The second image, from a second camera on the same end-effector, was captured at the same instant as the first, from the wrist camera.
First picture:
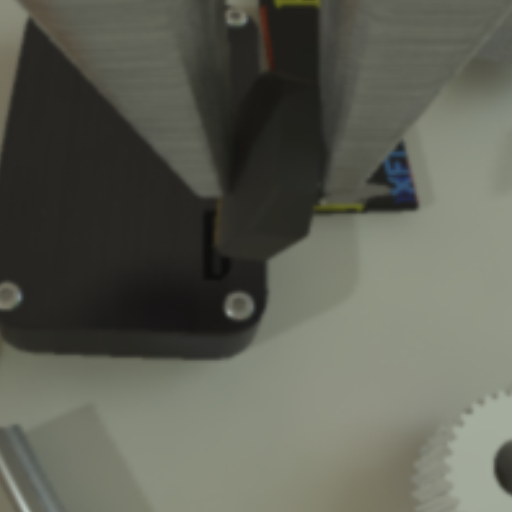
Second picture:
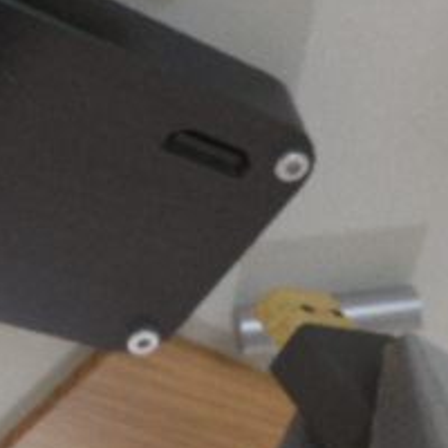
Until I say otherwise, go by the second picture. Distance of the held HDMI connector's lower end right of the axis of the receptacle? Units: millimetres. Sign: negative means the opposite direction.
+4.2
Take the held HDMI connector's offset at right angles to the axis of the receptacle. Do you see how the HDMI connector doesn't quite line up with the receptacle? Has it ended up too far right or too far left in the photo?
It's ended up too far right.
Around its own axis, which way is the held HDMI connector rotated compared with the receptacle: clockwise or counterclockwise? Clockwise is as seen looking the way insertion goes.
clockwise
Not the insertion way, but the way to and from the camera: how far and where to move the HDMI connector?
5.1 mm closer to the camera
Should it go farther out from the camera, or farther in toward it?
Farther in toward the camera, 5.1 mm.
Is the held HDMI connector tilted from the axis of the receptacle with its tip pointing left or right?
left
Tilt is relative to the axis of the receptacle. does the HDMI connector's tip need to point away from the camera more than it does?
yes
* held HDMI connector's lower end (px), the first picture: [232, 202]
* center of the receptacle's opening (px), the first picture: [217, 244]
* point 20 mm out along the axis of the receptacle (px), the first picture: [227, 188]
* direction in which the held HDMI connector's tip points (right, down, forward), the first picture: [-0.28, 0.25, 0.93]
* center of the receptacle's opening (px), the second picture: [209, 152]
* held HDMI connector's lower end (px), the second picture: [294, 302]
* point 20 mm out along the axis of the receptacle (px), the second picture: [241, 249]
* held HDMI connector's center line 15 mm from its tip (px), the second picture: [361, 384]
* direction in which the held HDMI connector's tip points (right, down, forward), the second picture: [-0.55, -0.57, 0.61]
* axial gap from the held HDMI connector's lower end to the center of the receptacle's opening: 27.1 mm
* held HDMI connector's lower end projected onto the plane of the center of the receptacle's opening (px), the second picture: [245, 167]
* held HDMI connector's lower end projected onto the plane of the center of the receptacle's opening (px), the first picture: [217, 277]
